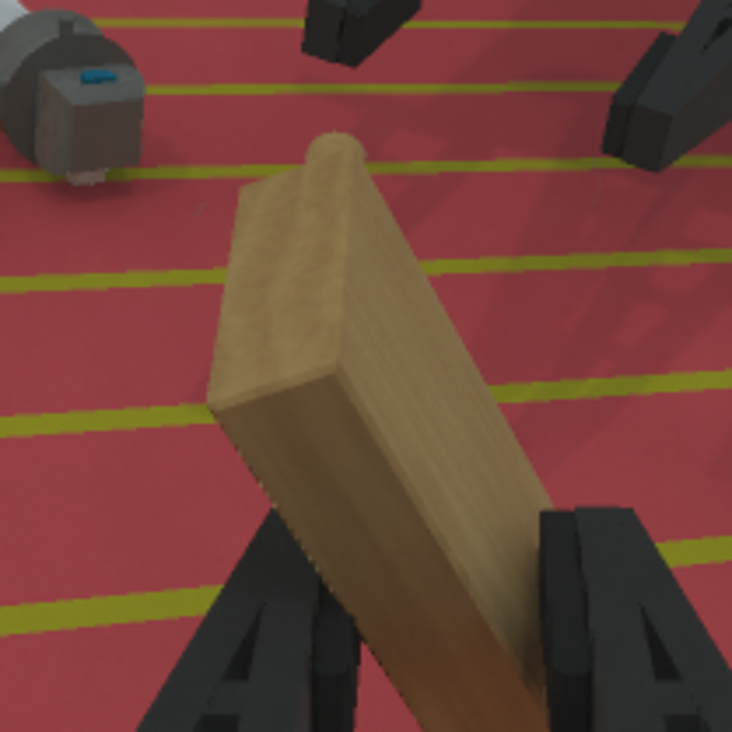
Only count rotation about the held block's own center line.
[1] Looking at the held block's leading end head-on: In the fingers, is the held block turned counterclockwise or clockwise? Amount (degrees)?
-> 23° clockwise
